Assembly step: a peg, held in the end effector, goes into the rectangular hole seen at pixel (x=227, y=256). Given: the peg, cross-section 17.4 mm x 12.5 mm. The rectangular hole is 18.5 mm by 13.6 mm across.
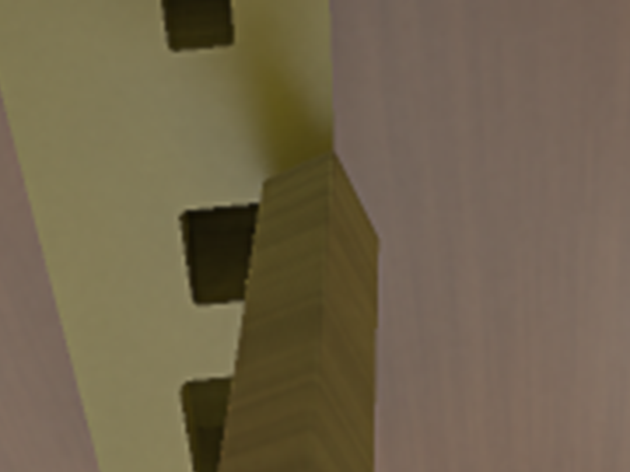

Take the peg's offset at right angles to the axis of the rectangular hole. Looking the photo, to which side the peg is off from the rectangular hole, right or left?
Right

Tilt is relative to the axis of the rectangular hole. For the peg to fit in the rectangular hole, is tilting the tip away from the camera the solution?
No

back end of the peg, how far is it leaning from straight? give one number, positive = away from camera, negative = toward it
-3°

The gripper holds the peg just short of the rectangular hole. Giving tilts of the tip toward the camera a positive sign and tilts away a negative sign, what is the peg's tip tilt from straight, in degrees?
-3°

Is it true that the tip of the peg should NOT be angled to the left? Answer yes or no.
no

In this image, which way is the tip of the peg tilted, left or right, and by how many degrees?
Right, 8 degrees

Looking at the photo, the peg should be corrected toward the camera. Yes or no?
No

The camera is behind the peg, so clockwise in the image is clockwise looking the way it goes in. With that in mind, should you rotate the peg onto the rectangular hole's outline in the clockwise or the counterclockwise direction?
Rotate it in the clockwise direction.
